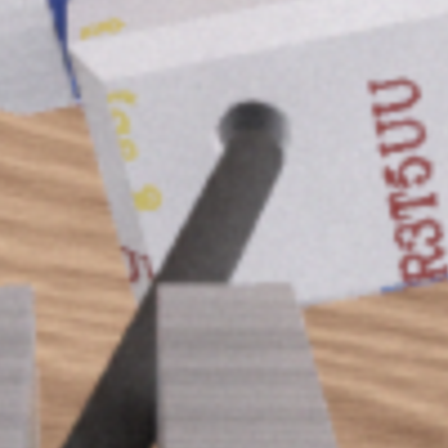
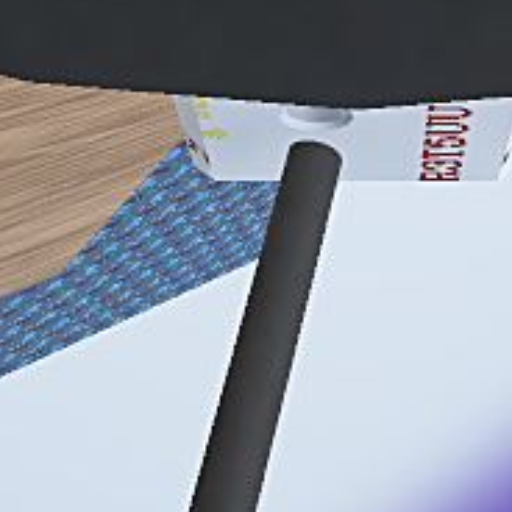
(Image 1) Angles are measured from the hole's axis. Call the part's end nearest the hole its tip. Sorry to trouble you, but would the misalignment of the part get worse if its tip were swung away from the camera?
Yes

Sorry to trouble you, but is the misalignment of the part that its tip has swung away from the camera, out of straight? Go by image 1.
Yes

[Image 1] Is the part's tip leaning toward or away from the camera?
It's leaning away from the camera.

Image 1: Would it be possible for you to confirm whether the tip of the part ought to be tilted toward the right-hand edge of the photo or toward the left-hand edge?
It ought to be tilted toward the left-hand edge.

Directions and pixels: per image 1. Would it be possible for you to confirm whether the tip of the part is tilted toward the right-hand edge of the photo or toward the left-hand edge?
It is tilted toward the right-hand edge.

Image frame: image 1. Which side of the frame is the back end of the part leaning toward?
Left
